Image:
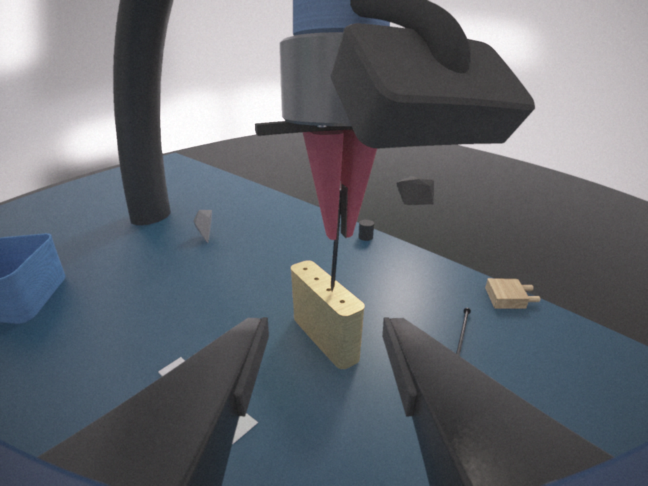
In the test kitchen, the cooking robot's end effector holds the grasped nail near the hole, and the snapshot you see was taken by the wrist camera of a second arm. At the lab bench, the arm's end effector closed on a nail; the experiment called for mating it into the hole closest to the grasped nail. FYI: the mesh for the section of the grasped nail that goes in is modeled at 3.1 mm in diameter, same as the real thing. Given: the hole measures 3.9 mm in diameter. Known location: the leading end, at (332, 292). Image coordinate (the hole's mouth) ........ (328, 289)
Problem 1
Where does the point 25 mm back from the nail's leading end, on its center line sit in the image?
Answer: (334, 256)
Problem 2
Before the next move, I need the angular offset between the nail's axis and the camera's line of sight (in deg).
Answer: 66
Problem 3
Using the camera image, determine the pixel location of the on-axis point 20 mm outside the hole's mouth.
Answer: (328, 264)
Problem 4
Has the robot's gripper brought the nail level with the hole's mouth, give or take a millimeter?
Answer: yes
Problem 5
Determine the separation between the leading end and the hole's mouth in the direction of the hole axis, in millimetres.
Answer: 0.2
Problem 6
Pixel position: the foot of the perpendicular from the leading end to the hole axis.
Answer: (328, 289)
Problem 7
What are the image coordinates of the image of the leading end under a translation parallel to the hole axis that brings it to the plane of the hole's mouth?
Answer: (332, 292)
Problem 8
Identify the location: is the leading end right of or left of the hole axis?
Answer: right
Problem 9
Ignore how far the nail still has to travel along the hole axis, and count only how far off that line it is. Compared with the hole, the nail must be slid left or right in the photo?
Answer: Left
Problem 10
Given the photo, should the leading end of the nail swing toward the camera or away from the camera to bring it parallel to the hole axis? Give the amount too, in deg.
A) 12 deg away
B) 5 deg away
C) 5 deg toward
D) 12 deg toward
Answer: A
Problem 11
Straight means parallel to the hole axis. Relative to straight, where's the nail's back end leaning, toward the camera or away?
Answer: It's leaning away from the camera.
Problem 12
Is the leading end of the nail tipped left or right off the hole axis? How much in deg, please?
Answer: 4 deg left
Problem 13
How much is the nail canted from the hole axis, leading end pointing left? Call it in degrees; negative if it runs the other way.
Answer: 4
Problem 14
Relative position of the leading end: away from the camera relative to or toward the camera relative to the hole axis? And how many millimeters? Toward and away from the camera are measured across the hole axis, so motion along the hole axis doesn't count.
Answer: 3.1 mm toward
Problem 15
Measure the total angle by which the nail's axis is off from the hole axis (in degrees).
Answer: 13
